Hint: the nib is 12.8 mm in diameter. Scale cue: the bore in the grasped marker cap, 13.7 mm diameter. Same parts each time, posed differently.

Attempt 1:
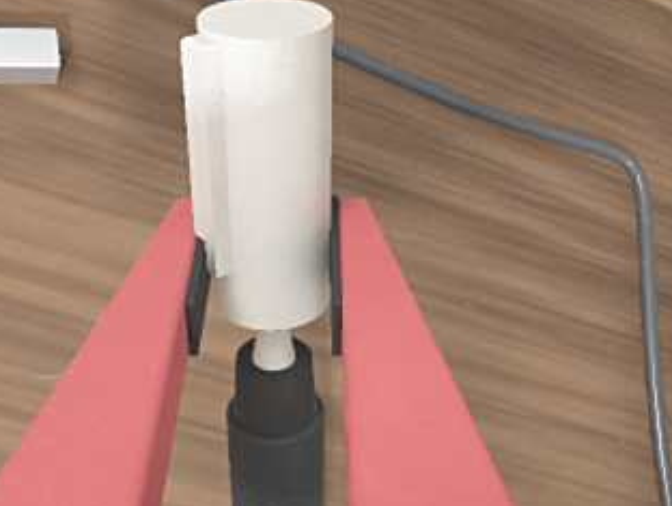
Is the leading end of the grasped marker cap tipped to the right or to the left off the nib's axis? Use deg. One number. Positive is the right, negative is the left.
0
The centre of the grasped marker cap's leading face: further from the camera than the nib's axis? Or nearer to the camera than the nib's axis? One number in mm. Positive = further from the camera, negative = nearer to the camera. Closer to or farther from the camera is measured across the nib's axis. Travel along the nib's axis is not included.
0.0
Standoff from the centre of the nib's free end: 4.0 mm

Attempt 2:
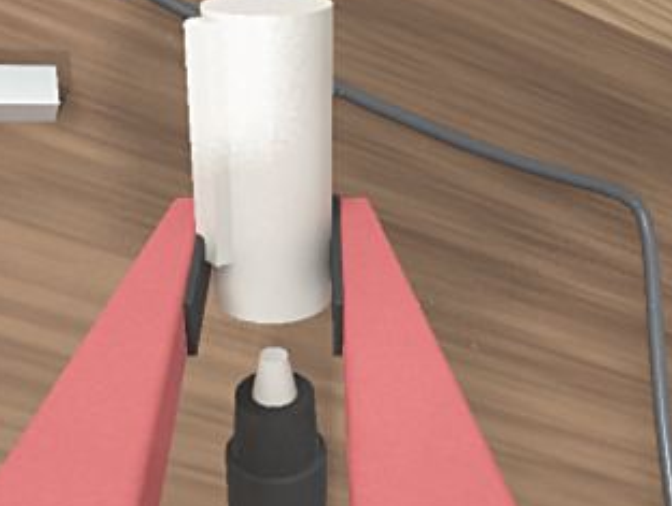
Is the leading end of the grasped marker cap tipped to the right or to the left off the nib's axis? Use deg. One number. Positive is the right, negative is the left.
0
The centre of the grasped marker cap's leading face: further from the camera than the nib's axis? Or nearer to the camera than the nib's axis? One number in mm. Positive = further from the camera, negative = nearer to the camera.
4.8
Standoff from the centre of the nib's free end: 6.5 mm

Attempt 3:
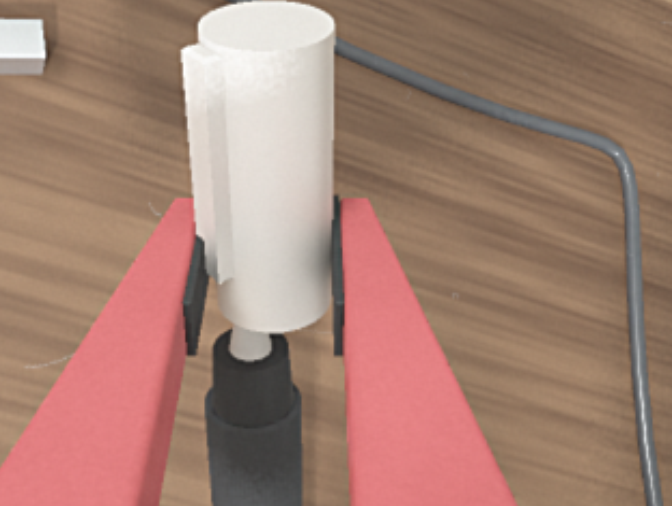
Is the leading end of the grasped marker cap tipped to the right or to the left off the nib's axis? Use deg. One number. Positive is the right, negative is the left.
0
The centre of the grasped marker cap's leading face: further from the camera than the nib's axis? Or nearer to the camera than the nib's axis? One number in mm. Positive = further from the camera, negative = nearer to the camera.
-1.5
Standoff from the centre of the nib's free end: 3.2 mm

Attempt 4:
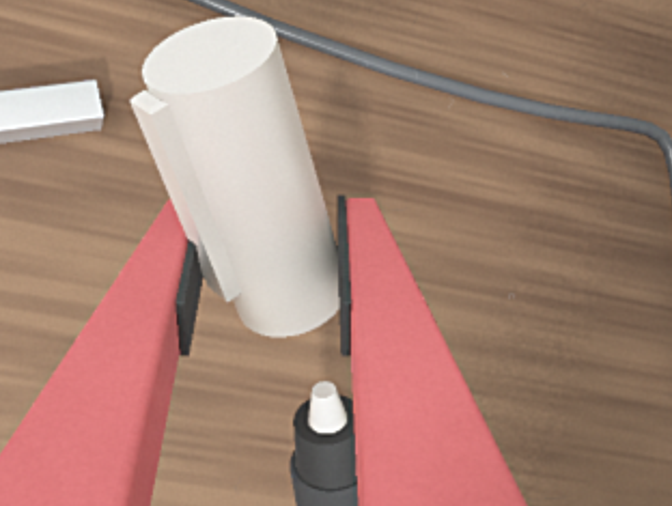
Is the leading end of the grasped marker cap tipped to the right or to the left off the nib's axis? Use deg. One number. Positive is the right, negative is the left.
8
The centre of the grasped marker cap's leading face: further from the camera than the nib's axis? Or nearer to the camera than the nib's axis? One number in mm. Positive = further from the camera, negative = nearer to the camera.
-2.7
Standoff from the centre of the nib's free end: 22.1 mm

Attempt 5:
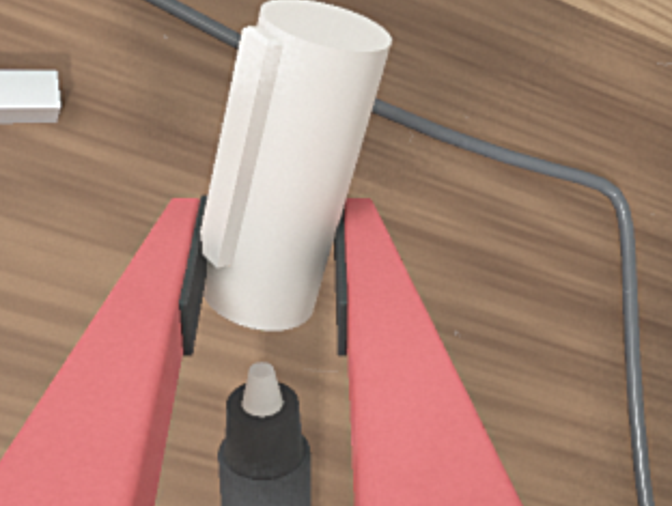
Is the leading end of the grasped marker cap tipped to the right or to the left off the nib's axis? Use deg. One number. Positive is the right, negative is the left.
-13
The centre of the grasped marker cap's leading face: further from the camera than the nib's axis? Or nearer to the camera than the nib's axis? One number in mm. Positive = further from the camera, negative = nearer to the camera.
-3.3
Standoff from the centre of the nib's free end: 15.8 mm

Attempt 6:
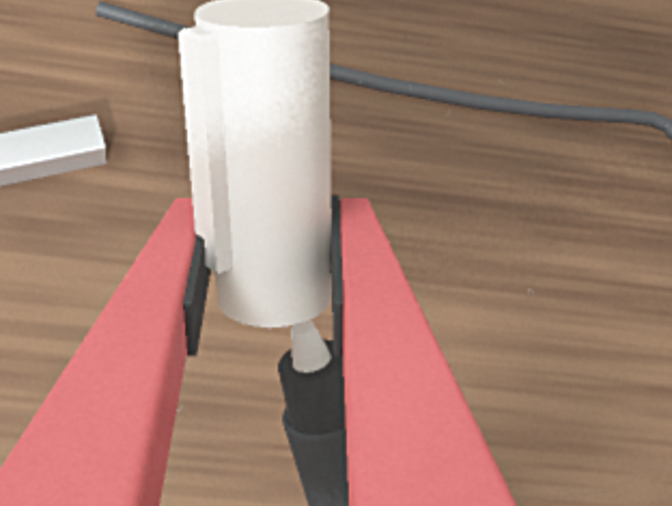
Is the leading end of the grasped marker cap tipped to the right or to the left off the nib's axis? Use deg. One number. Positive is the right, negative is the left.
-12
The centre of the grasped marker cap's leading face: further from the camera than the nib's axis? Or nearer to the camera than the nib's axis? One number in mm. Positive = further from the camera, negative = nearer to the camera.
-12.2
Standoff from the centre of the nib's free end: 13.6 mm

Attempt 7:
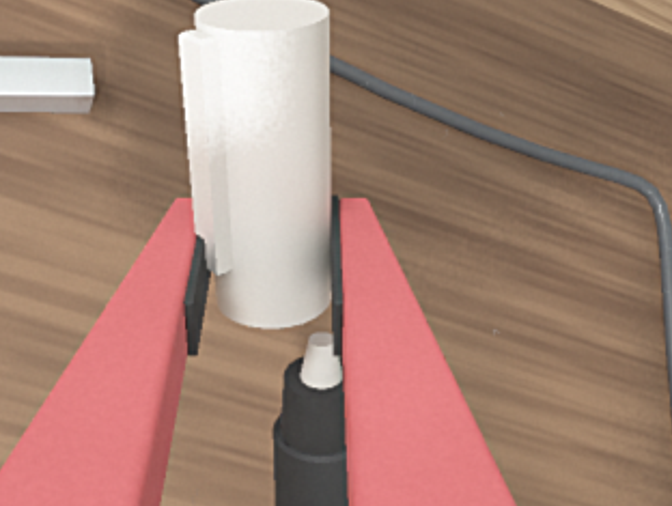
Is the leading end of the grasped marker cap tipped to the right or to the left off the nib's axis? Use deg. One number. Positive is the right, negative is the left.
1
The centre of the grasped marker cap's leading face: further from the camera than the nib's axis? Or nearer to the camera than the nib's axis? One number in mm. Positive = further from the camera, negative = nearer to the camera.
-0.7
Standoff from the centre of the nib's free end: 7.7 mm

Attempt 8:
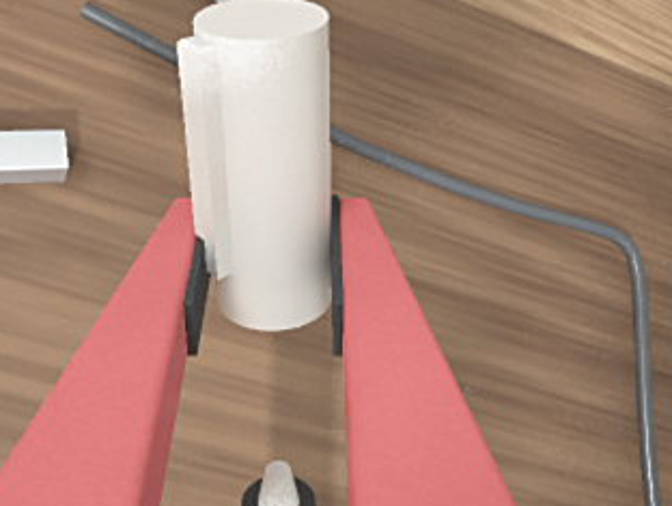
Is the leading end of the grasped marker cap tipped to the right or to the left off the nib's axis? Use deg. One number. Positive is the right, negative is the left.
1
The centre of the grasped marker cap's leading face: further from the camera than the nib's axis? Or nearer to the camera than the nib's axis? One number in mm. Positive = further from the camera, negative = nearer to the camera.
6.8
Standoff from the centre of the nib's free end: 26.7 mm
